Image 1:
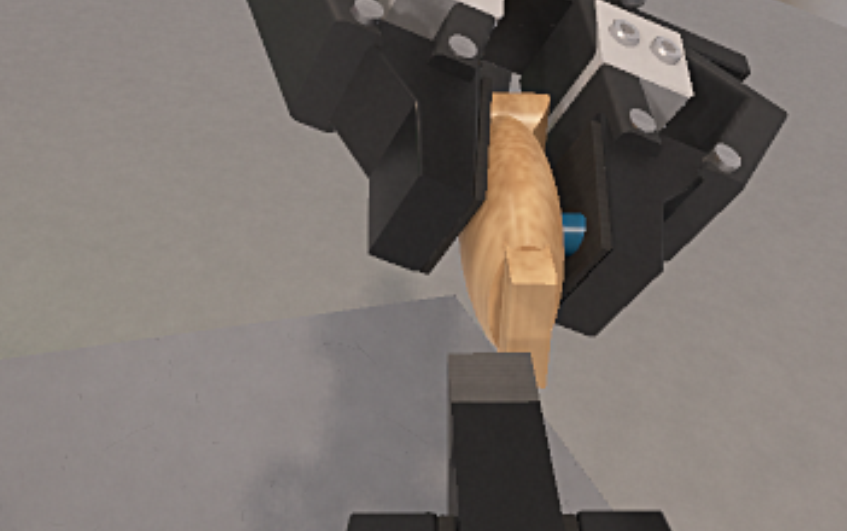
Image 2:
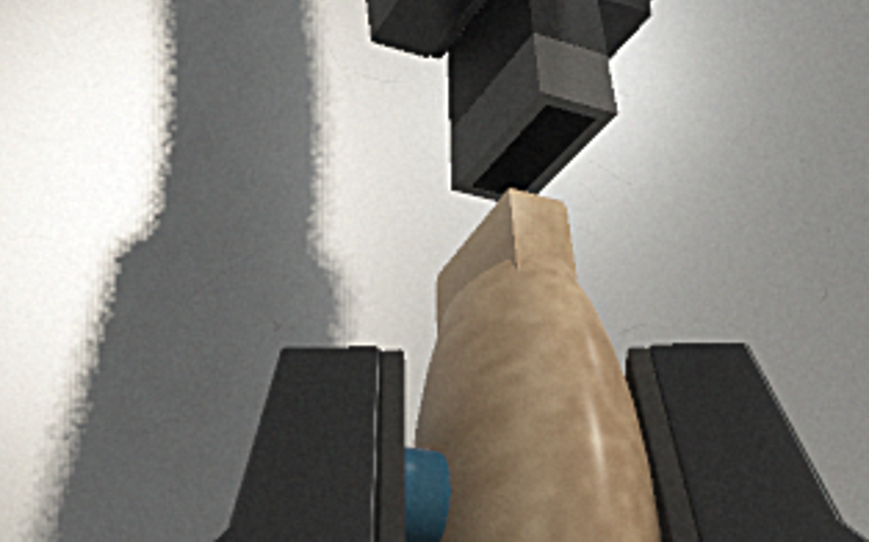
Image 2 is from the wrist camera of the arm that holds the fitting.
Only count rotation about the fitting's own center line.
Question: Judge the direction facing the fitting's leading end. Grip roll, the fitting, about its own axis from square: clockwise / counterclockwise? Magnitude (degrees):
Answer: 22° counterclockwise
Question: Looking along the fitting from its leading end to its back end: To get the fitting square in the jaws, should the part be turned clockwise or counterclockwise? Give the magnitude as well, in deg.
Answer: 22° clockwise
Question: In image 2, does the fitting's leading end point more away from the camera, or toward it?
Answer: away
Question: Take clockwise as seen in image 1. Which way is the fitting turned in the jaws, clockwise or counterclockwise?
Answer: counterclockwise
